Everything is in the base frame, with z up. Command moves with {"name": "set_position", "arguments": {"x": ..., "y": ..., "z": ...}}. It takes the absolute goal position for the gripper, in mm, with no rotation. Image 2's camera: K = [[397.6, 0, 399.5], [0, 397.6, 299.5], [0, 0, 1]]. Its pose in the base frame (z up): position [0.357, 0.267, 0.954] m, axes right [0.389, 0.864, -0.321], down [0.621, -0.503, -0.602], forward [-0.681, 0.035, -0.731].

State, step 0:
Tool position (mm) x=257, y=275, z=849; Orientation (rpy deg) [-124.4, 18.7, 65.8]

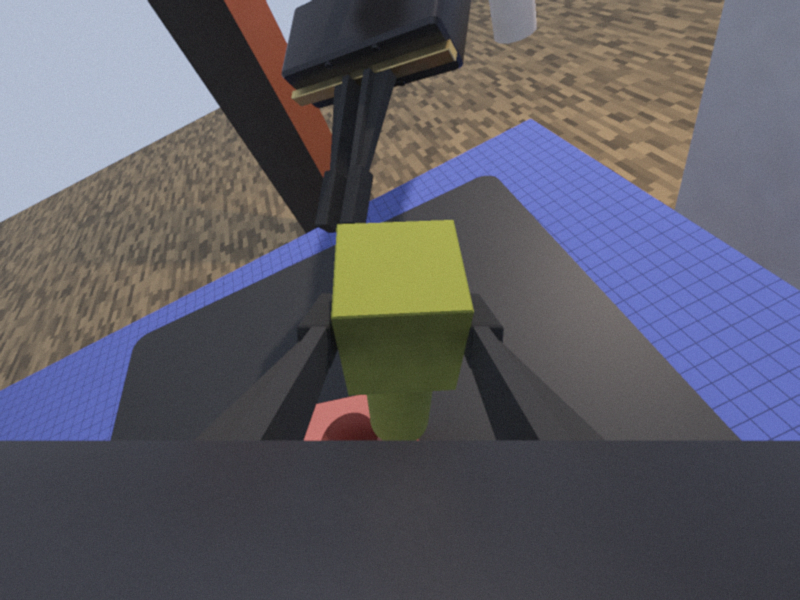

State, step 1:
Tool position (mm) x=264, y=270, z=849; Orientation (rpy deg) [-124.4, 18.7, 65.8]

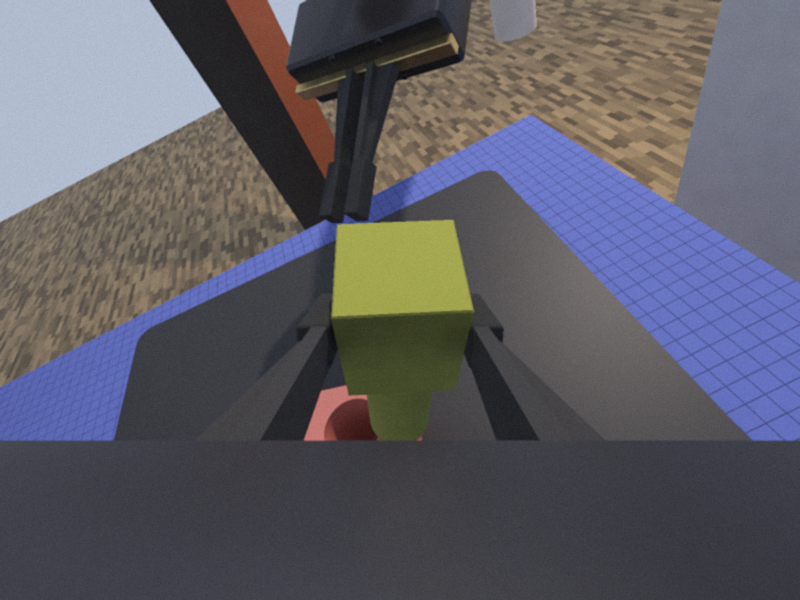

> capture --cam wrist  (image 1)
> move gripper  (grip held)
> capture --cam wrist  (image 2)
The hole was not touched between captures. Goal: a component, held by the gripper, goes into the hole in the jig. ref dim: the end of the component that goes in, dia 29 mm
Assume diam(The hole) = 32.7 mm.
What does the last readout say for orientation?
[-124.4, 18.7, 65.8]
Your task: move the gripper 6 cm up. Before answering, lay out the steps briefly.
Now at x=264, y=270, z=849
Move by x=0, y=0, z=60
x: 264 + 0 = 264
y: 270 + 0 = 270
z: 849 + 60 = 909
=> {"name": "set_position", "arguments": {"x": 264, "y": 270, "z": 909}}
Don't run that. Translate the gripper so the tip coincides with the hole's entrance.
{"name": "set_position", "arguments": {"x": 252, "y": 244, "z": 842}}
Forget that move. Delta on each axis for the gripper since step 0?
x=7, y=-5, z=0
